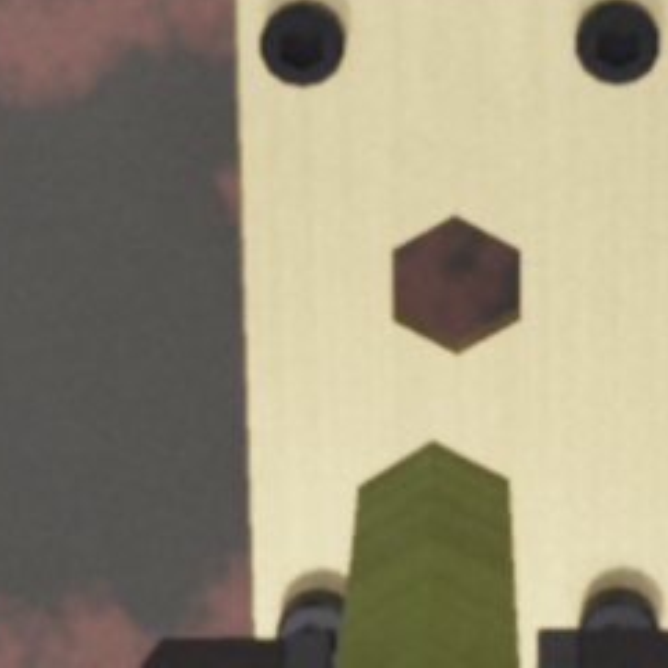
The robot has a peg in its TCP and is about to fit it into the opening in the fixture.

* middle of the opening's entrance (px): [456, 285]
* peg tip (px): [435, 525]
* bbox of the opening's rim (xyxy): [390, 217, 521, 352]
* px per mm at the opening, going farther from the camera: 11.9
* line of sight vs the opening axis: 23.7°
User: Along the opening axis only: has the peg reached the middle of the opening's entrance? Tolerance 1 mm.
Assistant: no
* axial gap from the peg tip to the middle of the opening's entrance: 38 mm
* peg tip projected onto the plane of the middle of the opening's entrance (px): [463, 279]
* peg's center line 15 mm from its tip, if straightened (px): [419, 662]
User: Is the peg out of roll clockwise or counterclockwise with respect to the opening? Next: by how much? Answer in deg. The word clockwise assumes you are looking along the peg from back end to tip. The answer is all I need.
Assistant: counterclockwise, 1.0°
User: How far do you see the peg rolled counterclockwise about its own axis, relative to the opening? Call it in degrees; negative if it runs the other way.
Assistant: 1.0
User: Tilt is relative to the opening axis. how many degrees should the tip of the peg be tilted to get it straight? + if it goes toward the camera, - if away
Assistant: +6.2°
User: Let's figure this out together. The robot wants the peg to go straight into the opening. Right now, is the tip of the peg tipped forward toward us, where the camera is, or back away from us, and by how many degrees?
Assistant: Back away from us, 6.2 degrees.
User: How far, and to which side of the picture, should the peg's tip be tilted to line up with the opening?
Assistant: 2.2° to the right
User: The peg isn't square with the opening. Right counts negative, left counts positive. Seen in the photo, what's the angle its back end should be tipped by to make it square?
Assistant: 2.2°
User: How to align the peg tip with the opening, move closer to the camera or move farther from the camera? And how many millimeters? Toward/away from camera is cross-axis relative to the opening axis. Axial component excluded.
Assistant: farther, 1 mm
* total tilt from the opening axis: 6.5°
